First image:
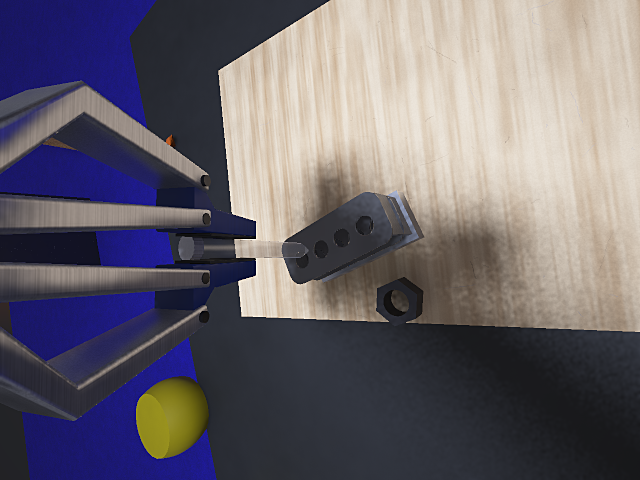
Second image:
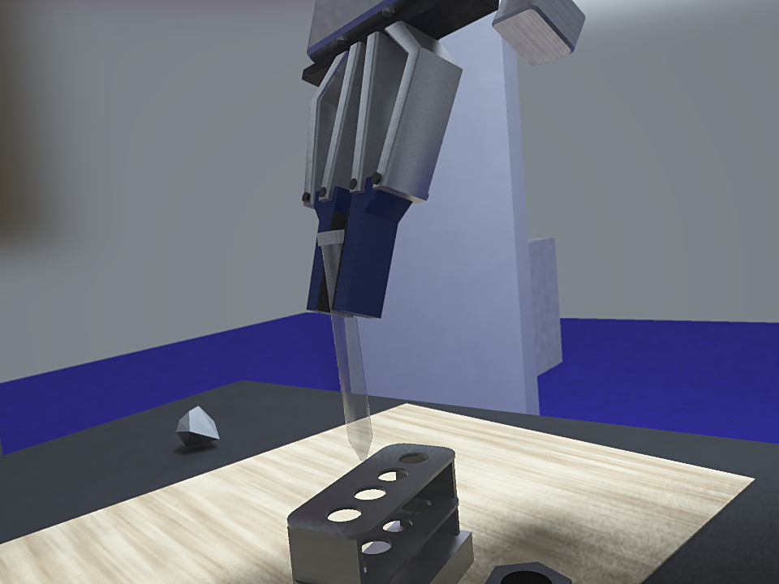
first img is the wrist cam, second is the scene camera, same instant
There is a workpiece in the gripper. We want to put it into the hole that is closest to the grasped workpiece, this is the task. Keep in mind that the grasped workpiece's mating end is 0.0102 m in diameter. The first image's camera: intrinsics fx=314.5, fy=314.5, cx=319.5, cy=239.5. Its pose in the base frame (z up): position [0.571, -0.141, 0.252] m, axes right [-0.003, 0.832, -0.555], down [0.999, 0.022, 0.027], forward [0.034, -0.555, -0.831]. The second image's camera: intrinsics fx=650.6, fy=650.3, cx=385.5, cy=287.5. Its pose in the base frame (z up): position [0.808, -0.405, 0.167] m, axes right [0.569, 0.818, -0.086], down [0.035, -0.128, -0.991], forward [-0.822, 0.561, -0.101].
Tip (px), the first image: [307, 250]
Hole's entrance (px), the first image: [320, 249]
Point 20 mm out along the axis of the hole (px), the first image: [304, 250]
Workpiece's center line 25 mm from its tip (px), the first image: [283, 249]
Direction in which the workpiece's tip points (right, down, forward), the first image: [0.56, 0.04, 0.83]
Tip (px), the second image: [363, 459]
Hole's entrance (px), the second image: [369, 492]
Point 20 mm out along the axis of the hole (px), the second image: [365, 445]
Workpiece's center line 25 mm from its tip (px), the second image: [355, 399]
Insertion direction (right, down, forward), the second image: [0.09, 0.99, 0.10]
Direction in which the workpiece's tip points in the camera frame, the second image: [0.13, 0.99, 0.05]
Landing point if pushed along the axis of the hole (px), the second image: [366, 493]
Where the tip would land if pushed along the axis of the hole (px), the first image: [318, 249]

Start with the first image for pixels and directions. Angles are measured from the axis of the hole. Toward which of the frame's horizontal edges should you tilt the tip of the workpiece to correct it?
Toward the top edge

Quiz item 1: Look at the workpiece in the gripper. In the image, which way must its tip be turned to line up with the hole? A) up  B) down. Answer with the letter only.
A

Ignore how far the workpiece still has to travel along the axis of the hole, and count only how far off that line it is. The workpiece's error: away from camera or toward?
Away from the camera.

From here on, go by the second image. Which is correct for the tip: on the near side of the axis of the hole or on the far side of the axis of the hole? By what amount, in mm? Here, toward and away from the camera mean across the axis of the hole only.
1.0 mm to the near side
